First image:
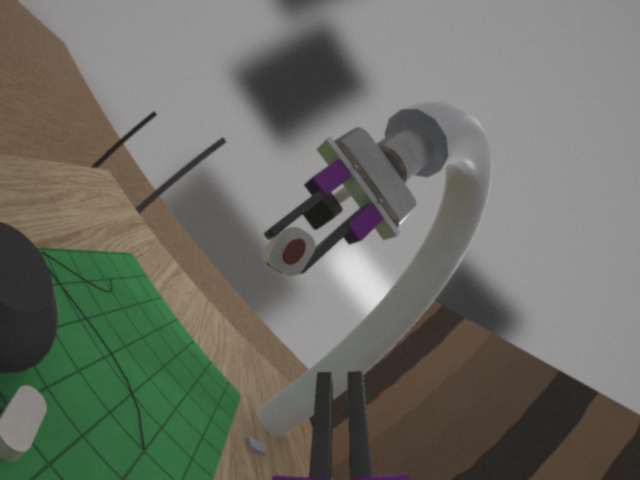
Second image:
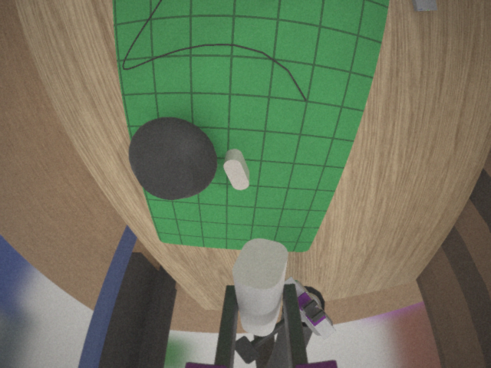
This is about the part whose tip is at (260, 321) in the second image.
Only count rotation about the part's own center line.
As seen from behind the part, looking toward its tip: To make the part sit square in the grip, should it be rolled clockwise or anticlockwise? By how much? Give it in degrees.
18.9 deg anticlockwise
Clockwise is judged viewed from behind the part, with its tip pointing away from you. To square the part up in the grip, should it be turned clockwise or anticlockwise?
anticlockwise
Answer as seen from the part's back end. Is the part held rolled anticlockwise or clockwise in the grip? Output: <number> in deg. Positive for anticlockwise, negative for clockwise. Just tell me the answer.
-18.9
